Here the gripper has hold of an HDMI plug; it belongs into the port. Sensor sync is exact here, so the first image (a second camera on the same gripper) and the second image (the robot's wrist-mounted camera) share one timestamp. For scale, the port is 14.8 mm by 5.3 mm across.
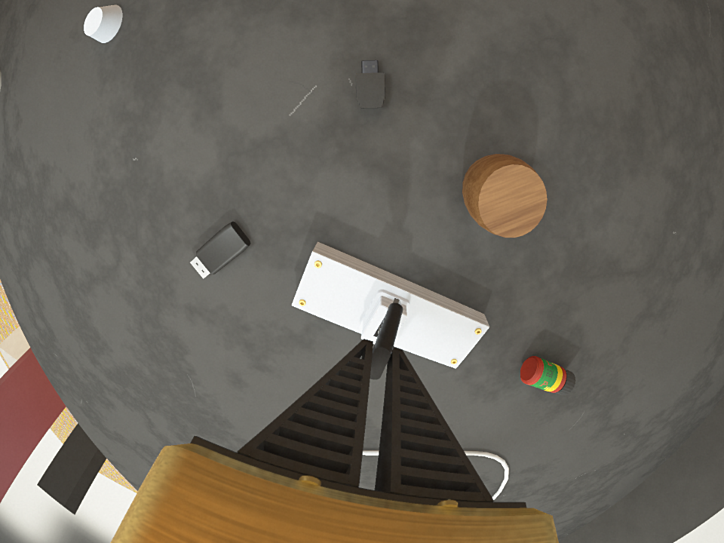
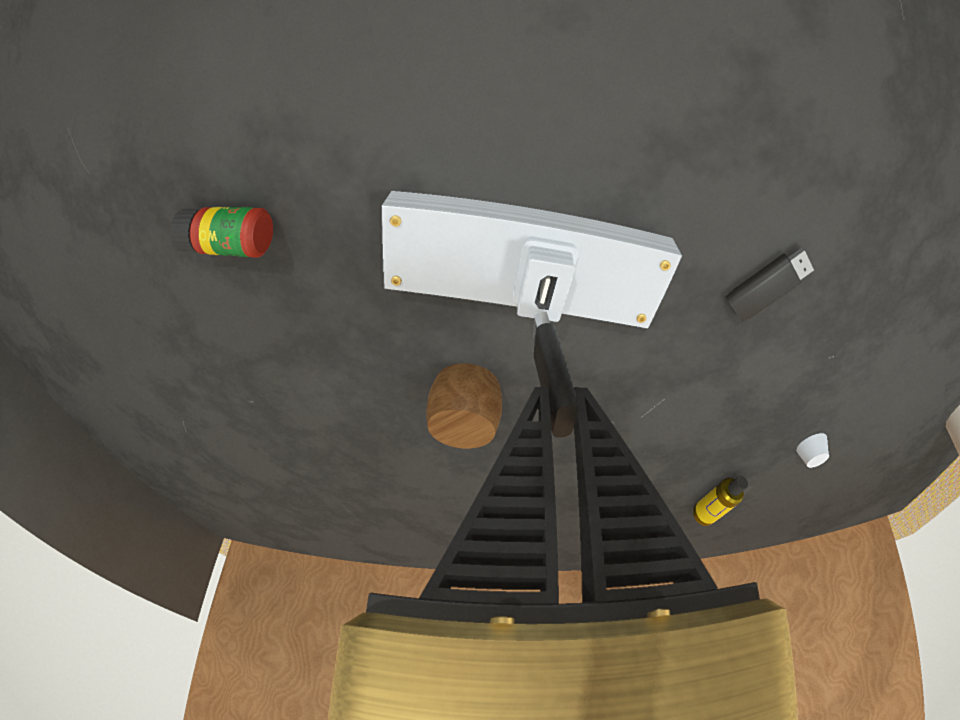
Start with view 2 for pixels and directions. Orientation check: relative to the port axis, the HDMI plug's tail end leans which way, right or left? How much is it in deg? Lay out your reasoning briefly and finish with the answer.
Tip at (539,325)
30 mm back along its center line: (555,385)
If it were straight, that would be at (540,384)
The difference has a component of 15.5 px right
At about 2.98 px/mm, that's 15.5 / 2.98 = 5.2 mm
Its tail end leans asin(5.2 / 30) = 10° that way, so its tip points left
Final answer: 10 degrees right
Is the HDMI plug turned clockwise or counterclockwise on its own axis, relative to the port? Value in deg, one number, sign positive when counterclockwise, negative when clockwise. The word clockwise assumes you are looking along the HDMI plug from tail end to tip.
8
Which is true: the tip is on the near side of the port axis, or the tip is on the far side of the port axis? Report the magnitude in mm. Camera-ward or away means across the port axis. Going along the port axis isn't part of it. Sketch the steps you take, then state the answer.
View 2: tip at (539,325), port at (545,292)
View 1: tip at (394,309), port at (383,328)
Let g be the gap along the axis, d the offset away from view 2's camera, and s the offset to the right in view 2
s ≈ -2.7 mm
In view 2 it looks 12.2 mm out along the axis: 0.6 g + 0.8 d + 0.01 s = 12.2
In view 1 it looks -9.6 mm out along the axis: 0.61 g - 0.78 d - 0.15 s = -9.6
Solving: g = 1.6 mm, d = 14.1 mm
Final answer: 14.1 mm to the far side
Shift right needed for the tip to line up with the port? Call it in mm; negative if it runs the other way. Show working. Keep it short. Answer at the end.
Tip at (539,325), port at (545,292)
Gap along the axis ≈ 1.6 mm
Pushed straight in, it lands at (539,322)
Its miss has a component of 7.1 px left
Scale that way ≈ 2.66 px/mm
Offset = 7.1 / 2.66 = 2.7 mm
Final answer: 2.7
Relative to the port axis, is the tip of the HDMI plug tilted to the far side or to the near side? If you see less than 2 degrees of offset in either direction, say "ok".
near side
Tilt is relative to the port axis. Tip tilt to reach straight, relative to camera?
2° away from the camera.
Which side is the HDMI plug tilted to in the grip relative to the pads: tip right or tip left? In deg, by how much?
8 degrees left
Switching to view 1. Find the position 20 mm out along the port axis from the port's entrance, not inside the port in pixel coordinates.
(382,352)
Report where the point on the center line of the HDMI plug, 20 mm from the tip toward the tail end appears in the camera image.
(388,330)
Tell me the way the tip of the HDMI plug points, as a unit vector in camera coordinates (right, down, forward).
[0.24, -0.39, 0.89]
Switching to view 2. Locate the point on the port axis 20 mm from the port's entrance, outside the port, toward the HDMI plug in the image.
(546,329)
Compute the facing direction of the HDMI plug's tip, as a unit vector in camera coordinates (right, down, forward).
[-0.09, -0.73, 0.67]
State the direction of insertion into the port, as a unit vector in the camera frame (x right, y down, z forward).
[0.09, -0.72, 0.69]
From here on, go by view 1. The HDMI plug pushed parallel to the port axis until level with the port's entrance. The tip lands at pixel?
(394,308)
